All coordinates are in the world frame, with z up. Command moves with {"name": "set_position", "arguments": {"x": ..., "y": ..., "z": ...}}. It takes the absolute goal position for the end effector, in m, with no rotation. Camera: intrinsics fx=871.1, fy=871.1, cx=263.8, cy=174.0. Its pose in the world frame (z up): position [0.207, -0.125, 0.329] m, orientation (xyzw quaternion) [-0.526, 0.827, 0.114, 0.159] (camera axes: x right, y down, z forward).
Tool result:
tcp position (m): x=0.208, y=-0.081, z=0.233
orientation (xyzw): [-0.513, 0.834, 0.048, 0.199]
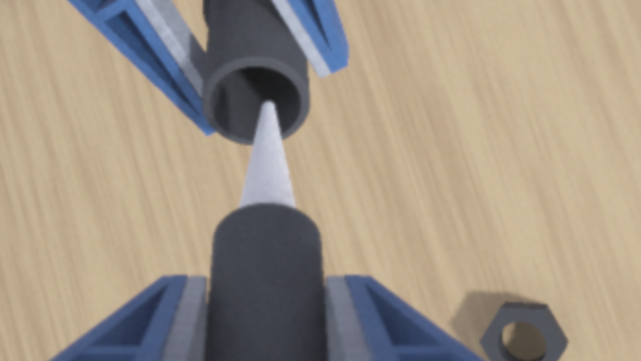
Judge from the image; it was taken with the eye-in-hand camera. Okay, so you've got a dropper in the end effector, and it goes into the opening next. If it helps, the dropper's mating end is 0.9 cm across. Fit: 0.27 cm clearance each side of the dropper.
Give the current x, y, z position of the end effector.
x=0.208, y=-0.081, z=0.233

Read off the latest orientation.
[-0.513, 0.834, 0.048, 0.199]
